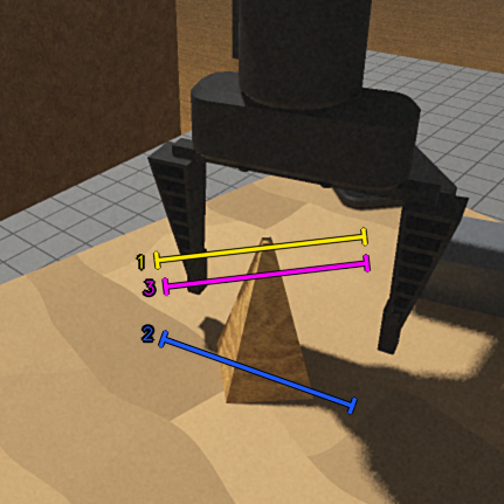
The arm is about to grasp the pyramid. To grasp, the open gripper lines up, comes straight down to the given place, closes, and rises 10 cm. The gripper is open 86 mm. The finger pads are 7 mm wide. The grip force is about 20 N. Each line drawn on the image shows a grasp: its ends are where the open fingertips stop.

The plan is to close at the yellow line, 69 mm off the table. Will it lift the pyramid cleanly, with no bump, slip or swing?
Yes.
